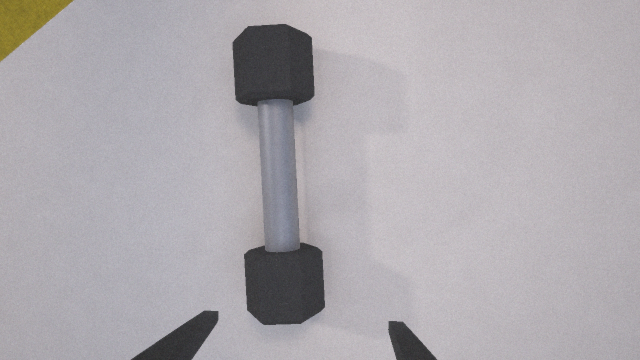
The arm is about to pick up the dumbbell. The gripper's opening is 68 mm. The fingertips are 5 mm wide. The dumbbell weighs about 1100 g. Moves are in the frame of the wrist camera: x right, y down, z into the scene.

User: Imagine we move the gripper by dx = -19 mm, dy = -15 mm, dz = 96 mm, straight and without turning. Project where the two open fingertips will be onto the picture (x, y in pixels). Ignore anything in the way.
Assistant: (225, 241) and (332, 246)

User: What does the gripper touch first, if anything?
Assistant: Nothing

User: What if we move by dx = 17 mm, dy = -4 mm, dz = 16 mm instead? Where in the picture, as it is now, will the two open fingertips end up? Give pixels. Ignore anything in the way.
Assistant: (265, 293) and (420, 302)

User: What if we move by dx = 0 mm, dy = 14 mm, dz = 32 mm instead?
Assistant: (235, 322) and (377, 330)

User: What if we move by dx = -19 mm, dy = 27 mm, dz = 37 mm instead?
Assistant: (197, 344) and (335, 353)

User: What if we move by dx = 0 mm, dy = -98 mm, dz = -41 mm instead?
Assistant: (185, 36) and (411, 44)

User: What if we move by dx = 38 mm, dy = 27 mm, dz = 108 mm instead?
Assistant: (315, 303) and (417, 308)

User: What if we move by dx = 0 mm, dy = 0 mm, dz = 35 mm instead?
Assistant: (236, 291) and (376, 299)
